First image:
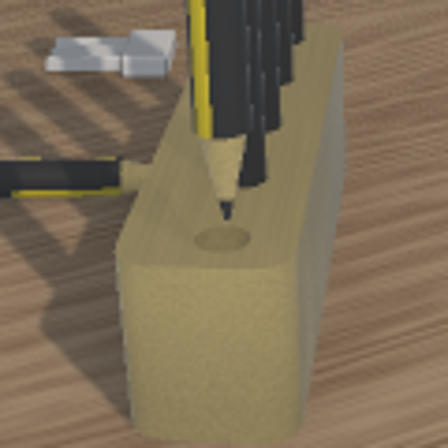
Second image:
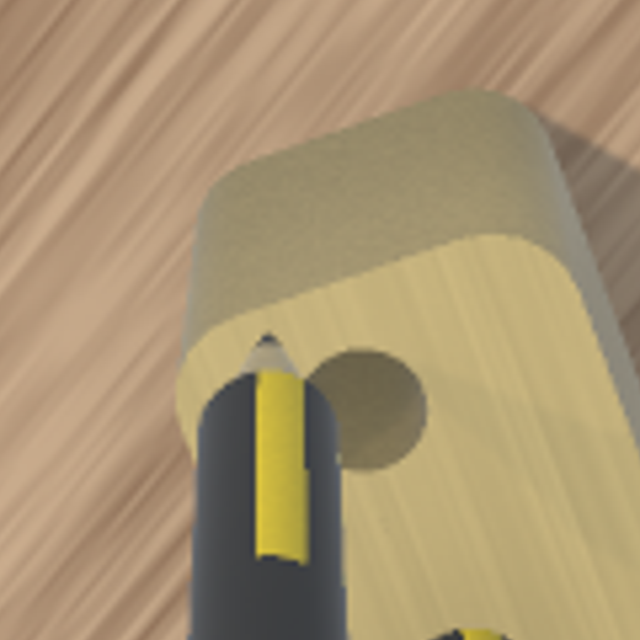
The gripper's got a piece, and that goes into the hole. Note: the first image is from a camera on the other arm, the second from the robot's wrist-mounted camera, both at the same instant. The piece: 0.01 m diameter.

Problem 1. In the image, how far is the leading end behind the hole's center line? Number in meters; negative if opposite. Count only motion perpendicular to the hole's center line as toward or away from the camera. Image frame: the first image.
-0.0123

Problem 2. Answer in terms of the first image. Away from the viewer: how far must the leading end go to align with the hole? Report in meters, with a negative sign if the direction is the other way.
+0.0123

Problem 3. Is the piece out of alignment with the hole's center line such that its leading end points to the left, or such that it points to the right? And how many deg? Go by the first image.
0°
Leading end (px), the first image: (227, 218)
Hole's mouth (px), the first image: (222, 238)
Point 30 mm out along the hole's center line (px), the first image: (213, 87)
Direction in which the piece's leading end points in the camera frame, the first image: [0.04, 0.95, 0.32]
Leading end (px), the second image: (268, 339)
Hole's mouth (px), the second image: (362, 410)
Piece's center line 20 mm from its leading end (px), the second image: (268, 455)
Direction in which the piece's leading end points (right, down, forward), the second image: [0.00, -0.29, 0.96]
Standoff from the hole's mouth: 0.0106 m
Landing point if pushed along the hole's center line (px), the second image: (271, 289)
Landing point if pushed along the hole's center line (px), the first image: (230, 272)
